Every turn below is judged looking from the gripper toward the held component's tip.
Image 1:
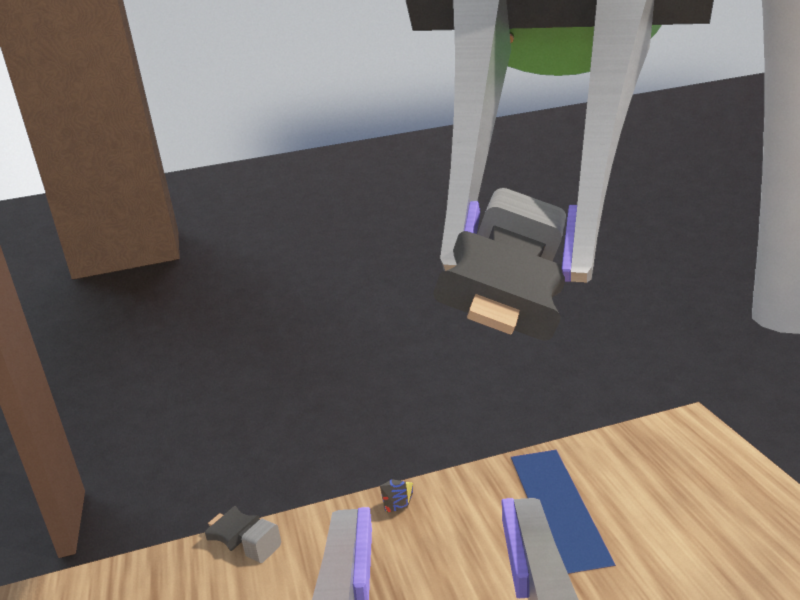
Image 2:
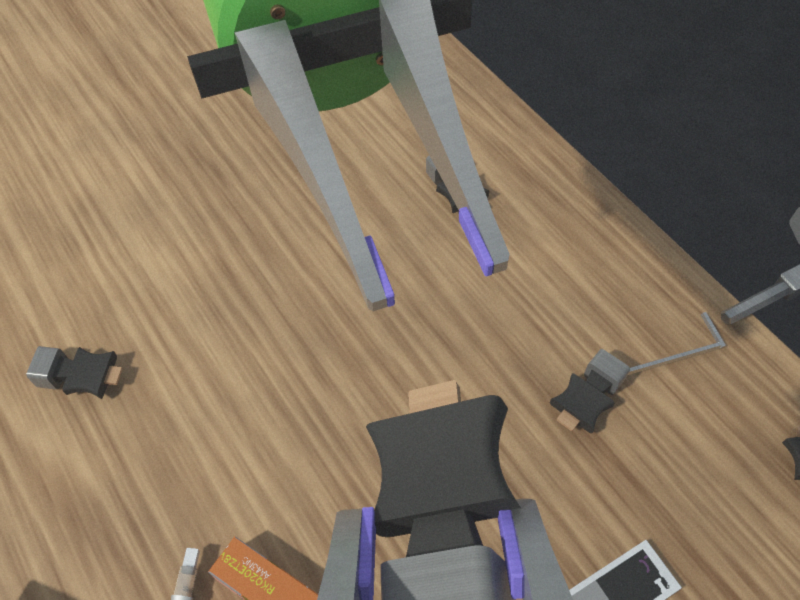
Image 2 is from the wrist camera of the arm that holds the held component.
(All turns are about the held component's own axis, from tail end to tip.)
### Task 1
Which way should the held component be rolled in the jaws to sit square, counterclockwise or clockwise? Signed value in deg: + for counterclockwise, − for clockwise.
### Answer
-19.2
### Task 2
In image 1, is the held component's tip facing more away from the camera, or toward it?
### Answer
Toward
